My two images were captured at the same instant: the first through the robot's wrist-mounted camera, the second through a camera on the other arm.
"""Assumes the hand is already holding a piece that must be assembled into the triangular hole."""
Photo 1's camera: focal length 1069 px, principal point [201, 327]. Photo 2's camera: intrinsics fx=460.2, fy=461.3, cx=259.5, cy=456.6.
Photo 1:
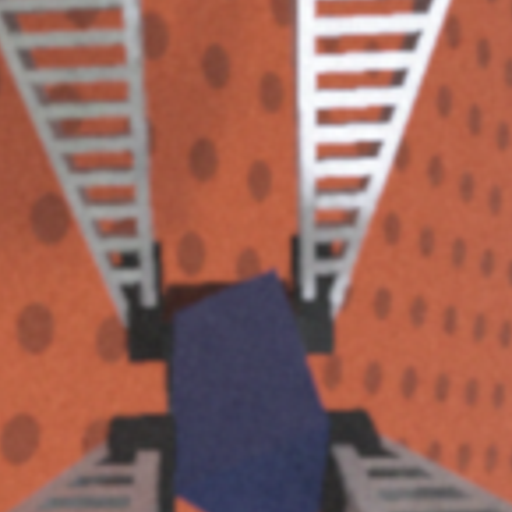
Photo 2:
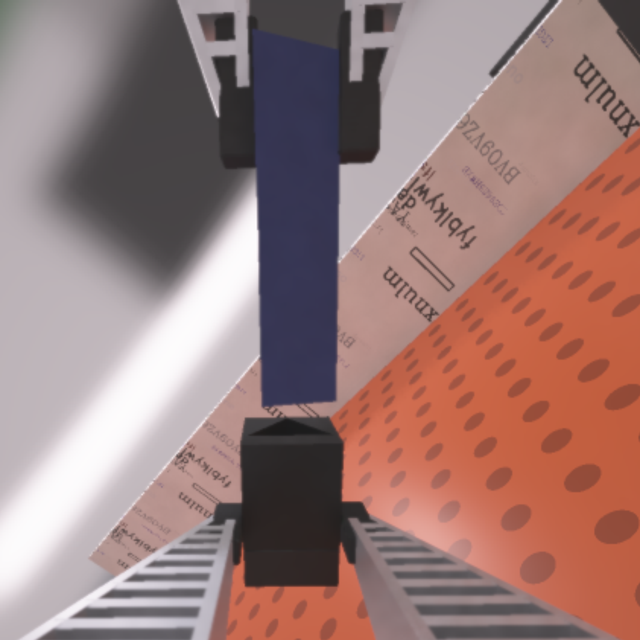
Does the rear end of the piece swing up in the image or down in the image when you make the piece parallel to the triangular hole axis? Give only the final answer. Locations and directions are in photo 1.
up
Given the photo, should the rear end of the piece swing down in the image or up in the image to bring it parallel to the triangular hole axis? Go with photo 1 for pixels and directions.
up
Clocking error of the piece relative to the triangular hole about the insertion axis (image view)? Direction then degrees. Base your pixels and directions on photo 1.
CCW 22.9 deg
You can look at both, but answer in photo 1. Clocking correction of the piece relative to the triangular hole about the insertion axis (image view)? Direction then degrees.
CW 22.9 deg
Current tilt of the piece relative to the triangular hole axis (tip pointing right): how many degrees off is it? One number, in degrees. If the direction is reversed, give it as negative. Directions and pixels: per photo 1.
-0.6
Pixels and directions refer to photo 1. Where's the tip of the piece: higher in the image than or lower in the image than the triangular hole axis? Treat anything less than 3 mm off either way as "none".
higher
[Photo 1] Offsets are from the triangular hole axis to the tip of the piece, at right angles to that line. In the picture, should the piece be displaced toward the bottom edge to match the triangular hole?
Yes
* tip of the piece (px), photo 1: [238, 318]
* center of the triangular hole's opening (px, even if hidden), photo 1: [235, 398]
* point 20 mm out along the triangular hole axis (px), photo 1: [239, 428]
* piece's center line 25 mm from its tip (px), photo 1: [245, 361]
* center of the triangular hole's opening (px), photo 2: [289, 429]
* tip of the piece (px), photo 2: [289, 402]
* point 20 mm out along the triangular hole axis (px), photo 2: [289, 362]
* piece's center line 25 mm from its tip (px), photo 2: [288, 300]
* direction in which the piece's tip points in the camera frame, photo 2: [0.02, 0.97, 0.23]
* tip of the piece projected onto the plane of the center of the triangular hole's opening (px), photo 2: [289, 447]
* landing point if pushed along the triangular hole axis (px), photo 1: [235, 305]
